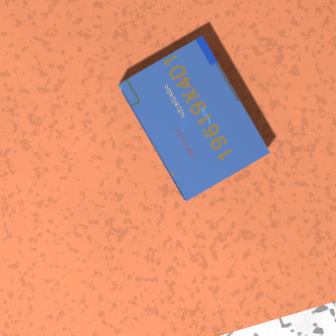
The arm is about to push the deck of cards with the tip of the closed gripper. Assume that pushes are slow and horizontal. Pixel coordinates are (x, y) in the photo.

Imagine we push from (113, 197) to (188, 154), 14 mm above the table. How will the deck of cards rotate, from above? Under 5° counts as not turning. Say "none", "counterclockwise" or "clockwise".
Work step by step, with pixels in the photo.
In the photo, it goes mostly right.
The center of mass is at (192, 118).
The push's line passes below the center of mass.
Pushing right, below the center of mass, turns it counterclockwise.
Answer: counterclockwise
